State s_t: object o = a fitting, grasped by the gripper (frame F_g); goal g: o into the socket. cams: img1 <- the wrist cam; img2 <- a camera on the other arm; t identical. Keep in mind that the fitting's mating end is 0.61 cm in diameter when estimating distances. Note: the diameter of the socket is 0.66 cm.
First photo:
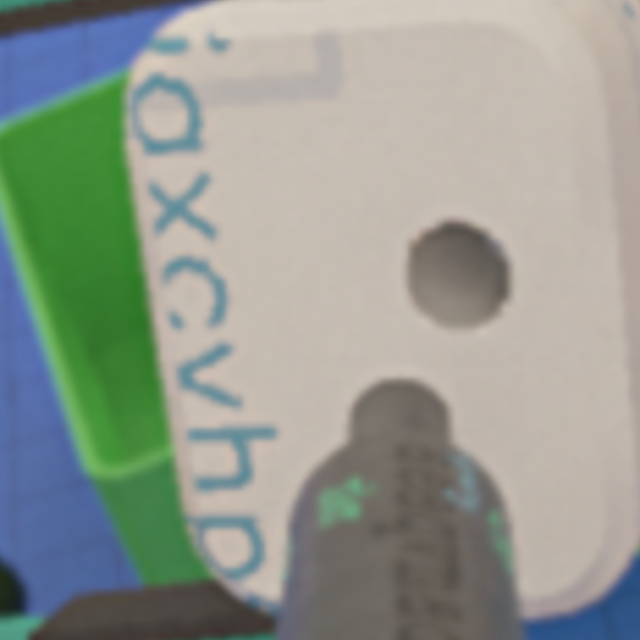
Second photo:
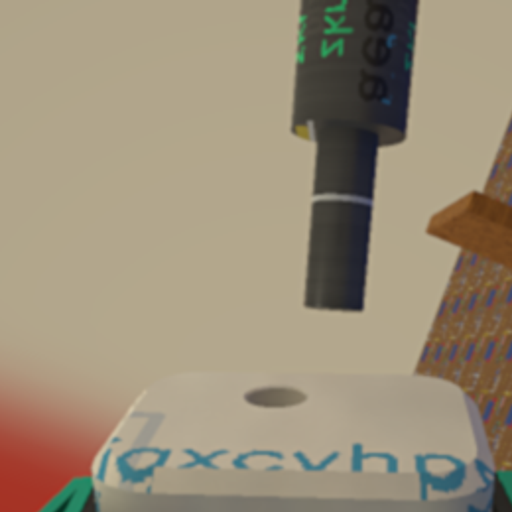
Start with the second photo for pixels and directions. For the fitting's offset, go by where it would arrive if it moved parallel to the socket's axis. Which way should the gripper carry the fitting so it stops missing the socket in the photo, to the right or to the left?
It should carry it to the left.
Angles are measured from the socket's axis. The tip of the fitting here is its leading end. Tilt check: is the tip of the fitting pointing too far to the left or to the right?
left
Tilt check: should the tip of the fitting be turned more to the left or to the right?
right
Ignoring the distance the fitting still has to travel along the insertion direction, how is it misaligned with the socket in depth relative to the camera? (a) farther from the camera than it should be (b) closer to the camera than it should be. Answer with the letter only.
b
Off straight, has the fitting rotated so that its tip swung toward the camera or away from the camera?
Toward the camera
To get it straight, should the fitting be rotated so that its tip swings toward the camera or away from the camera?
Away from the camera
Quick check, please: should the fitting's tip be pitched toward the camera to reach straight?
No
